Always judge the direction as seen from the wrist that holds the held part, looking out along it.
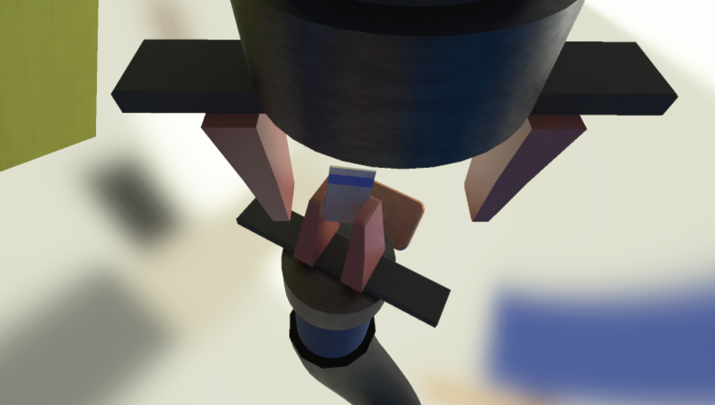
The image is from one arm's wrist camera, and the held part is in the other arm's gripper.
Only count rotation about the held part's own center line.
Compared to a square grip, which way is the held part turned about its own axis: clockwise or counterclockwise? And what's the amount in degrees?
clockwise, 26.3°
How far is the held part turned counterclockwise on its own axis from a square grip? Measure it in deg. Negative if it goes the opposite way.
-26.3
